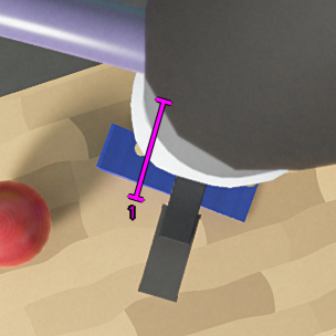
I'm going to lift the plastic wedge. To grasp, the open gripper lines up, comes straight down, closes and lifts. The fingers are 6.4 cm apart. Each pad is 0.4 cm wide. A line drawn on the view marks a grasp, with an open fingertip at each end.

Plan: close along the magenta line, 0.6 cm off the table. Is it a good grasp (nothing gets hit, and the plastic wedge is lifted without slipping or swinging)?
Yes.
